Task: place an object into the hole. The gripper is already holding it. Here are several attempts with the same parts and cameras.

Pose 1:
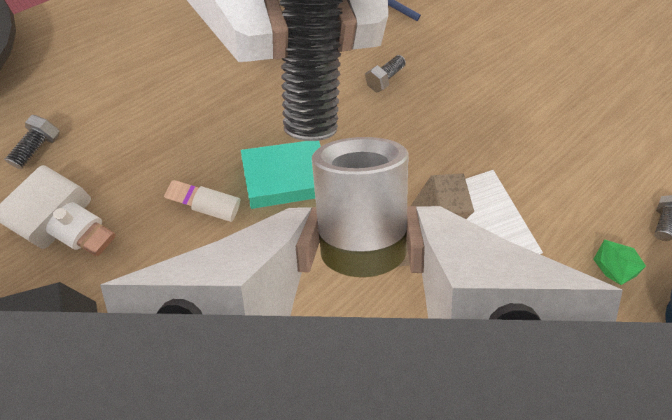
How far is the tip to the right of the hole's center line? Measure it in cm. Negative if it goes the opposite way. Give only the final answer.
-0.90

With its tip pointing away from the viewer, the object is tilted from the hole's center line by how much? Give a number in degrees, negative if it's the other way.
+6

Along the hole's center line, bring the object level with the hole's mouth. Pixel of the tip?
x=313, y=164

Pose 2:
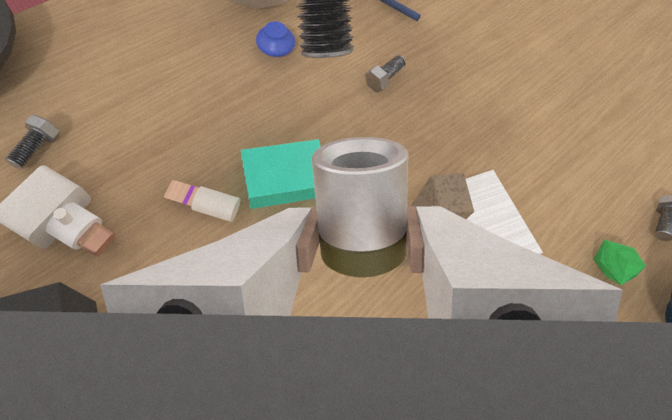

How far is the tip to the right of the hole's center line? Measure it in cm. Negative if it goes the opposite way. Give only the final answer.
-0.51

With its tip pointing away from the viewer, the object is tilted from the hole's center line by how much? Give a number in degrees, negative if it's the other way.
0

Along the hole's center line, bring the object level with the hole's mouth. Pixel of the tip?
x=333, y=149

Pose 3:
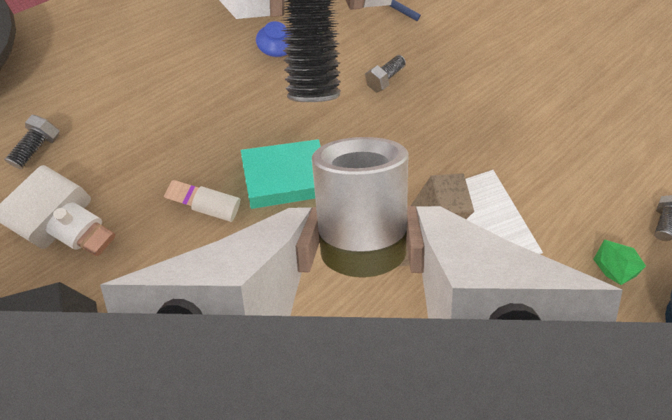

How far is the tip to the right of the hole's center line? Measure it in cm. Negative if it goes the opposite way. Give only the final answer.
-0.80

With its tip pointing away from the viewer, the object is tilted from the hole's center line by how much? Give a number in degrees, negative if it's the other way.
-3

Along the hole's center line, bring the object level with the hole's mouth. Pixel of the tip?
x=319, y=158

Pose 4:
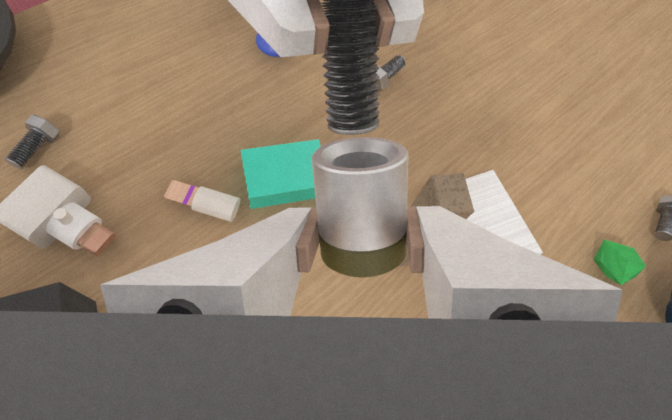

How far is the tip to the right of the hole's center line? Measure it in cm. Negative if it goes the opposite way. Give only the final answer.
-0.10

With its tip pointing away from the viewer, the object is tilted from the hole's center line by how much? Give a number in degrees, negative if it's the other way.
0

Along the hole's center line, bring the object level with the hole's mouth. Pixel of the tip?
x=354, y=156

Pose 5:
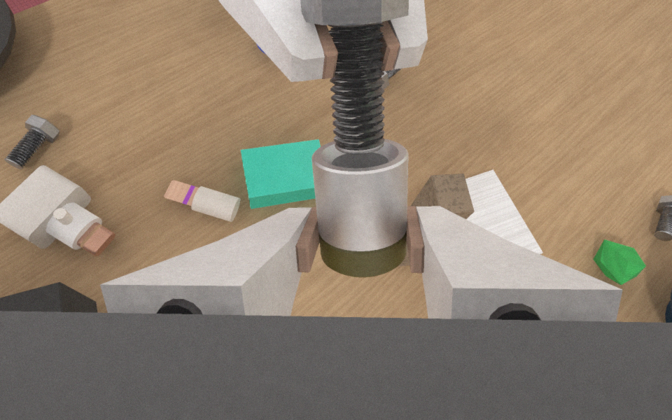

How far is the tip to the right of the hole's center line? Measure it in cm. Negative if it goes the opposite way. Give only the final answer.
0.00

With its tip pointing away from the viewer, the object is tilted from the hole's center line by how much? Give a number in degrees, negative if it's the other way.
0

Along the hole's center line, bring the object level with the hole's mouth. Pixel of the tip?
x=359, y=152

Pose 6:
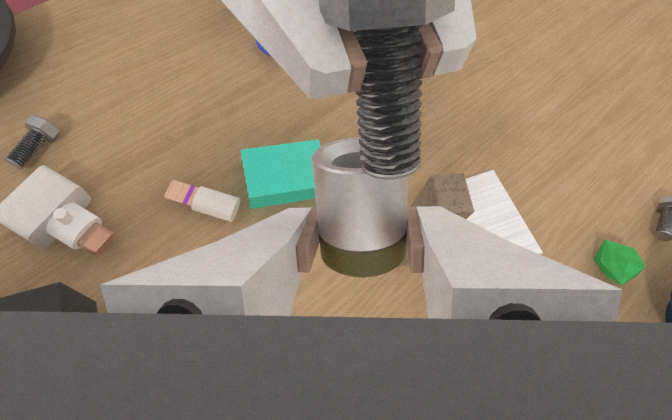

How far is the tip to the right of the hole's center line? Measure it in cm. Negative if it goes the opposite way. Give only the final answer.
+0.55

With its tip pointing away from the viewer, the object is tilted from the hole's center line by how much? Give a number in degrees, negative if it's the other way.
+4

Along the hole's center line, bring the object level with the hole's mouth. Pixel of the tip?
x=390, y=181

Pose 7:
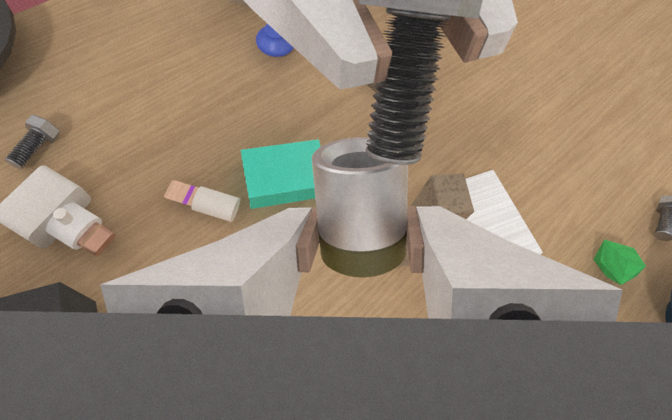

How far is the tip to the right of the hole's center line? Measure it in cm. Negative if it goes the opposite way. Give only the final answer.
+0.61

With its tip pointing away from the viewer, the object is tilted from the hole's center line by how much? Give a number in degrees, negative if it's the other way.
-4

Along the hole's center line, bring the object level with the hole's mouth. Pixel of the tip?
x=392, y=171

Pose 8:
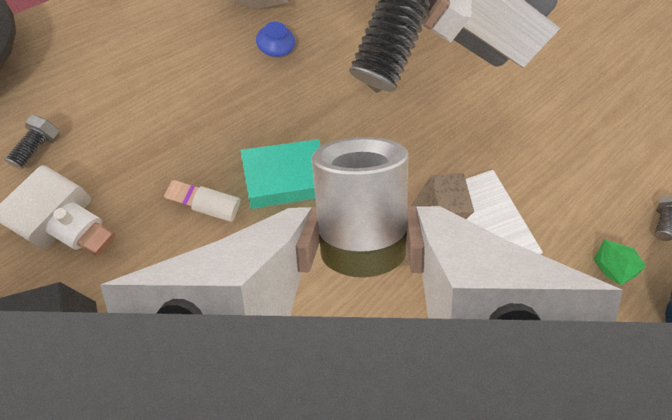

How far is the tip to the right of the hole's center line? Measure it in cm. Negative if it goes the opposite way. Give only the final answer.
+0.27

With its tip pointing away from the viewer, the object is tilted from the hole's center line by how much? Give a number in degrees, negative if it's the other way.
-24

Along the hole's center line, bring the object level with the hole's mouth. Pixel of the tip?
x=373, y=145
